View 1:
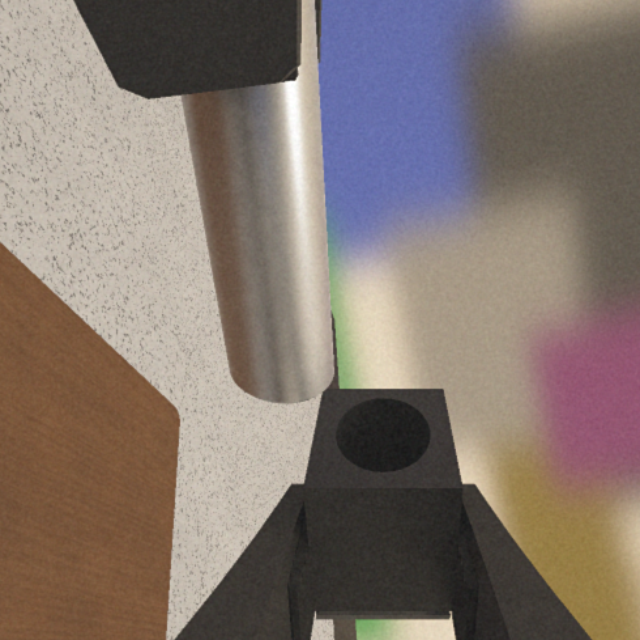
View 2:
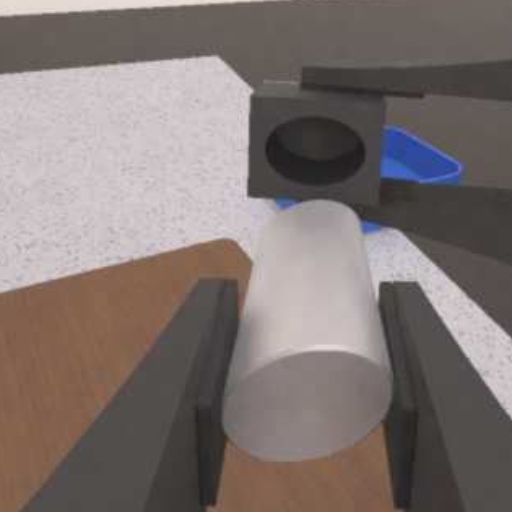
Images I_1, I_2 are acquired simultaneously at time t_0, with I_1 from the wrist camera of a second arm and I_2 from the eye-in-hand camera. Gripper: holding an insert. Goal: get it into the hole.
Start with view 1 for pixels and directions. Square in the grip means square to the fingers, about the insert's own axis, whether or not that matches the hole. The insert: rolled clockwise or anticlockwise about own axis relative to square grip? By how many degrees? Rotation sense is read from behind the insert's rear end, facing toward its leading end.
21° anticlockwise

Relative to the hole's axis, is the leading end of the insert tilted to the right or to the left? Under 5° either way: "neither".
neither

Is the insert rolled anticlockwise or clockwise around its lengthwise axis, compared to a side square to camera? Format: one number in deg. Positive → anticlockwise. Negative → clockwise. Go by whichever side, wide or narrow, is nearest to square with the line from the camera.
+11

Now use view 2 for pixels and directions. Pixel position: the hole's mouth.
[315, 151]

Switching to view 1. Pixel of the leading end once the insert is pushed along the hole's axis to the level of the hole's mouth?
[288, 431]

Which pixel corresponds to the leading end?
[281, 368]

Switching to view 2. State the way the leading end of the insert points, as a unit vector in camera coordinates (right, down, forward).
[0.00, -0.27, 0.96]

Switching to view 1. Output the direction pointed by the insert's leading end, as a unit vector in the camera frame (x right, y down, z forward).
[0.00, 0.83, 0.56]

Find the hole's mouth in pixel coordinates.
[383, 431]

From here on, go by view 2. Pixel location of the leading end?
[309, 236]

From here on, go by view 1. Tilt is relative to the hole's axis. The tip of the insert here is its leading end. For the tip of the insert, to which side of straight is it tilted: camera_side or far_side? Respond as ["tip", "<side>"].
["tip", "far_side"]

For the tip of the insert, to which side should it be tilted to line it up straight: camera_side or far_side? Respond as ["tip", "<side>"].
["tip", "camera_side"]

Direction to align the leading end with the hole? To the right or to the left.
Right

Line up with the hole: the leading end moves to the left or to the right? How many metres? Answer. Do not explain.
0.018 m right

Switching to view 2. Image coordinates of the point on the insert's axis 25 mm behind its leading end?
[308, 279]

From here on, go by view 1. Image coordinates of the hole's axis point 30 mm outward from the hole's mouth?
[383, 271]

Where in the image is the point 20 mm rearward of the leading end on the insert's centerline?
[268, 253]

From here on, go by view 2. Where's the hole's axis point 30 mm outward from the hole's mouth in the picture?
[309, 183]

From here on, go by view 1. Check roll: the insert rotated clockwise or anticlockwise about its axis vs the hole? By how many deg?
23° anticlockwise

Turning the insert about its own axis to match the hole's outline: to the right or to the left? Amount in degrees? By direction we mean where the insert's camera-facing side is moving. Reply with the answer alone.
23° left

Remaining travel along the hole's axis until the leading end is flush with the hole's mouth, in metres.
0.013 m

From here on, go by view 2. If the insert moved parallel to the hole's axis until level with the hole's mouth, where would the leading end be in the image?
[311, 219]

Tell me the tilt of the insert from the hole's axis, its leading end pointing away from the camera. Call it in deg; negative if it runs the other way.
0
